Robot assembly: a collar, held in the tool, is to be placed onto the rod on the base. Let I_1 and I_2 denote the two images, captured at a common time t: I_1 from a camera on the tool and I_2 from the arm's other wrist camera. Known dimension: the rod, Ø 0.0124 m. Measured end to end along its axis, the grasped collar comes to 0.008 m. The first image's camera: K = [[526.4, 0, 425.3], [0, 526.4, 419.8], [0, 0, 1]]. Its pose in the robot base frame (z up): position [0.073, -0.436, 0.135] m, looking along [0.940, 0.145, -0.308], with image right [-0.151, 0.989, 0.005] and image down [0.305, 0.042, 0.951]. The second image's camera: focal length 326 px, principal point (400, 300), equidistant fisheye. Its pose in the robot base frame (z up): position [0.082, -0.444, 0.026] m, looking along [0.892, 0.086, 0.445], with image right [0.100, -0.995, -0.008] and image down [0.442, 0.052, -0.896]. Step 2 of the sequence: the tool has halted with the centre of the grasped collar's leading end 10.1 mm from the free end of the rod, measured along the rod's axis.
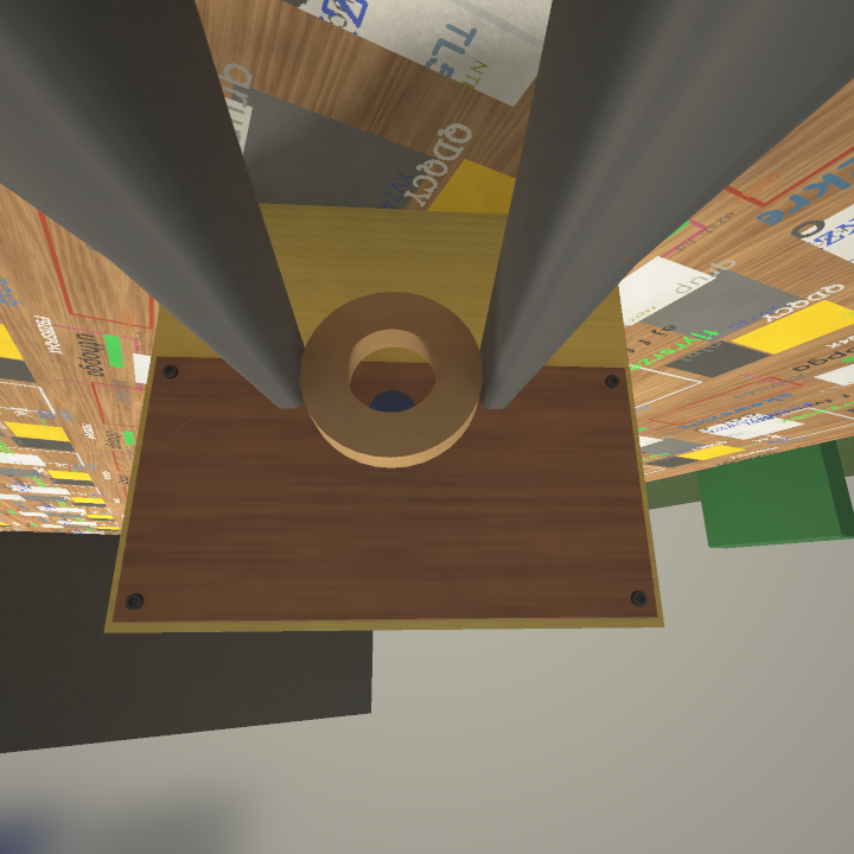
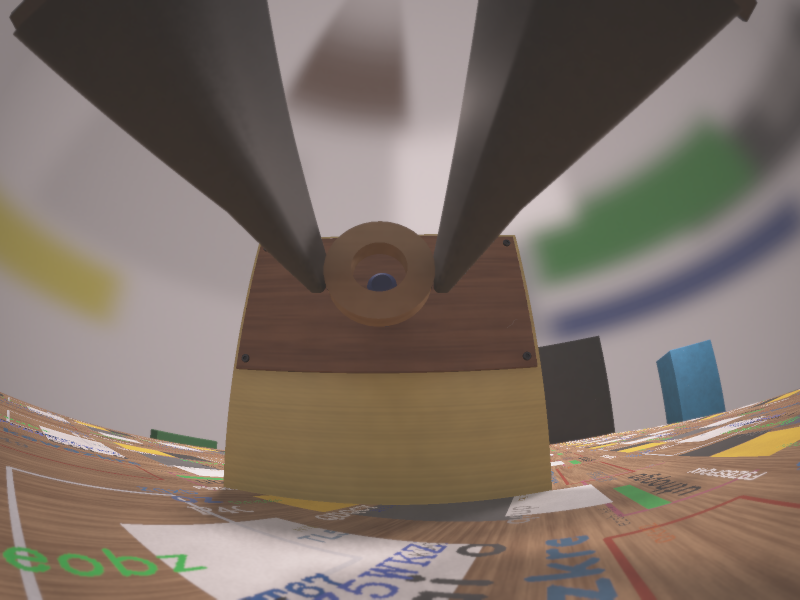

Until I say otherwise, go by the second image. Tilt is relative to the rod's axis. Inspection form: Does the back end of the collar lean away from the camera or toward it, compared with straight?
The back end leans 3° toward the camera.
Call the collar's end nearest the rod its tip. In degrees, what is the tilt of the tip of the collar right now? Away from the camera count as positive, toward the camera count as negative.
+3°
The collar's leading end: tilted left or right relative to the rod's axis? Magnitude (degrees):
left, 3 degrees
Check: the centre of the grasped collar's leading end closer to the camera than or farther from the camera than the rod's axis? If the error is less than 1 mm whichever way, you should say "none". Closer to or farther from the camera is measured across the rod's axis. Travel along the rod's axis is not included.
closer
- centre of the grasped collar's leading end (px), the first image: (393, 385)
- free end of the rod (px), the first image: (392, 410)
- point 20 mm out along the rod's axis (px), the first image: (393, 380)
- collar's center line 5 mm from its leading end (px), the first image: (392, 376)
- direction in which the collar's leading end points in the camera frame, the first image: [-0.01, 0.35, 0.94]
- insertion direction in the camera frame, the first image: [-0.07, 0.31, 0.95]
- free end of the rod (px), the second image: (381, 283)
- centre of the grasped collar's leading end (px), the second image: (379, 276)
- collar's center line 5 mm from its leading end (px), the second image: (379, 270)
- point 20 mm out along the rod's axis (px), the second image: (377, 256)
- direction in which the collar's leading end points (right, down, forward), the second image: [-0.05, 0.40, 0.91]
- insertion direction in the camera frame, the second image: [0.02, 0.44, 0.90]
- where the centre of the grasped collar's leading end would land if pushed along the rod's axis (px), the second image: (381, 289)
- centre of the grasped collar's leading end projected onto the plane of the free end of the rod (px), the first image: (392, 400)
